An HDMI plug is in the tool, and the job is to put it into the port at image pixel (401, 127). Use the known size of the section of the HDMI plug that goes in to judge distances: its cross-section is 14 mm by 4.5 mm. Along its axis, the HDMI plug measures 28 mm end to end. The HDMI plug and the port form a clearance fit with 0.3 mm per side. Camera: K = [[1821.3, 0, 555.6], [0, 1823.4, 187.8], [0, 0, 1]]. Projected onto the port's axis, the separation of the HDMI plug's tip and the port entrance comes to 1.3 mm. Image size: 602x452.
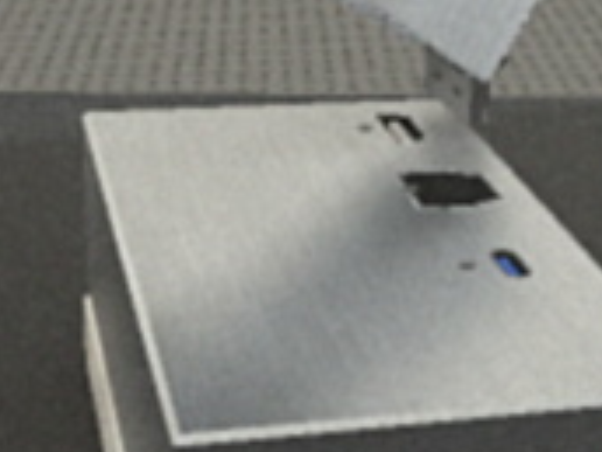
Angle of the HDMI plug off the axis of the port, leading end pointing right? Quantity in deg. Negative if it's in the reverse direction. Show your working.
Leading end at (459, 106)
10 mm back along its center line: (460, 45)
If it were straight, that would be at (461, 41)
The difference has a component of 1.4 px left
At about 6.77 px/mm, that's 1.4 / 6.77 = 0.2 mm
Its back end leans asin(0.2 / 10) = 1° that way, so its leading end points right
So: 1
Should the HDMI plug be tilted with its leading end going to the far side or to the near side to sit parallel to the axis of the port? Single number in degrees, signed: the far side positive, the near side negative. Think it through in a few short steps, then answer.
Leading end at (459, 106)
10 mm back along its center line: (460, 45)
If it were straight, that would be at (461, 41)
The difference has a component of 2.9 px to the near side
At about 1.69 px/mm, that's 2.9 / 1.69 = 1.7 mm
Its back end leans asin(1.7 / 10) = 10° that way, so its leading end points to the far side
So: -10
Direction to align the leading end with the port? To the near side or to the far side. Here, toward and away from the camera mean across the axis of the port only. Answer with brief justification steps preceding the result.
Leading end at (459, 106), port at (401, 127)
Gap along the axis ≈ 1.3 mm
Pushed straight in, it lands at (459, 114)
Its miss has a component of 15.4 px to the far side
Scale that way ≈ 1.96 px/mm
Offset = 15.4 / 1.96 = 7.9 mm
So: near side
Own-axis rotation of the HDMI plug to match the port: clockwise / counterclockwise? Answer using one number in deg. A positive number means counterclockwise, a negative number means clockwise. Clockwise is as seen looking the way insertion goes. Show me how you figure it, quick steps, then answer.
Across its leading end, its midline runs from (446, 109) to (472, 103)
Matched to the port, that would run from (444, 107) to (473, 104)
So it's rolled about 14° counterclockwise
So: -14
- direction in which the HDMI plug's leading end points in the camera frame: [-0.04, 0.88, 0.48]
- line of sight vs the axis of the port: 73 degrees
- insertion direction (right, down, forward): [-0.05, 0.95, 0.32]
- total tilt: 10 degrees
